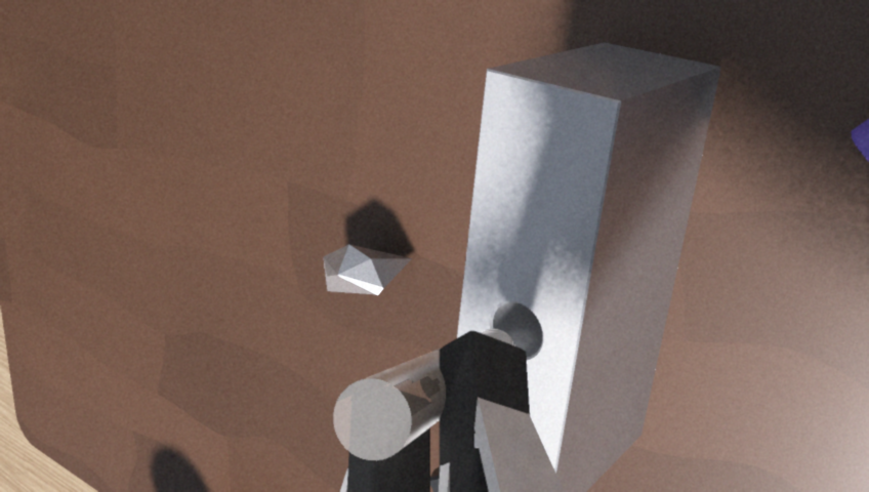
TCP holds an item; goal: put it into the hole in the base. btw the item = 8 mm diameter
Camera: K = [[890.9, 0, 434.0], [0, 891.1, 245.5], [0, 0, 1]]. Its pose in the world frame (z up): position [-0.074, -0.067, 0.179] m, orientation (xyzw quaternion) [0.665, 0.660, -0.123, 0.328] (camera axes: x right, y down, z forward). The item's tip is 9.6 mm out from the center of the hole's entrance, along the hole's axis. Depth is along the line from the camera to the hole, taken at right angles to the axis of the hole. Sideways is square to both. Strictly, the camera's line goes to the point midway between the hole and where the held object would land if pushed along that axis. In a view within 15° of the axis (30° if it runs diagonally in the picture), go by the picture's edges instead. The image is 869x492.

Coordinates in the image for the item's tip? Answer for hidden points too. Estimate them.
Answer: (494, 350)
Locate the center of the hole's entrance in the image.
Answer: (516, 330)
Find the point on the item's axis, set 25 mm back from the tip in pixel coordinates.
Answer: (468, 364)
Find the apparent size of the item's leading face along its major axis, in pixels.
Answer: 40
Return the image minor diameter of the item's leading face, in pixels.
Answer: 39
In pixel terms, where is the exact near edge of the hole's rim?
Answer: (535, 318)
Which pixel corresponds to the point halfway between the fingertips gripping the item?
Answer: (434, 375)
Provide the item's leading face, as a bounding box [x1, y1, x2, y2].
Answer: [474, 330, 514, 370]
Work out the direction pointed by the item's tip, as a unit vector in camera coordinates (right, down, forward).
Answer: [0.22, 0.02, 0.97]
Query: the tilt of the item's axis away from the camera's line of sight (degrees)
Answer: 10
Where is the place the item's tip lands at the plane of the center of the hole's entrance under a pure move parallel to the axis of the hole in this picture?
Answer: (521, 332)
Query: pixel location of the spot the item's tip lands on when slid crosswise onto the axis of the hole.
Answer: (488, 349)
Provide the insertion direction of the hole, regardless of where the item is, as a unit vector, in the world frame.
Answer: [0.00, 0.00, -1.00]
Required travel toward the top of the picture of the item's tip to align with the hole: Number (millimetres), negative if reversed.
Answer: 1
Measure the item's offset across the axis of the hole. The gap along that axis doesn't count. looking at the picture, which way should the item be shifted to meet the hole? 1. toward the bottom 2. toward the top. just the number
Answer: 2
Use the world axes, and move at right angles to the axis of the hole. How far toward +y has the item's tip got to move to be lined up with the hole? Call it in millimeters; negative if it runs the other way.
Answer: -1
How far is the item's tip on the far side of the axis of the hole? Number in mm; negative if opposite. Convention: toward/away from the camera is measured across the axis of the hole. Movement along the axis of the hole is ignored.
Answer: -1
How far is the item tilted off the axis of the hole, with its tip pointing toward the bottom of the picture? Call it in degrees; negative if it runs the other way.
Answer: 1
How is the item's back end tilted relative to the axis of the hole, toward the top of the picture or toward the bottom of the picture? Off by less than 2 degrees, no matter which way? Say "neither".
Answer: neither
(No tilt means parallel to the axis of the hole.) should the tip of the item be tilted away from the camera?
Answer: no
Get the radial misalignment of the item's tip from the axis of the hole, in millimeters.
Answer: 1
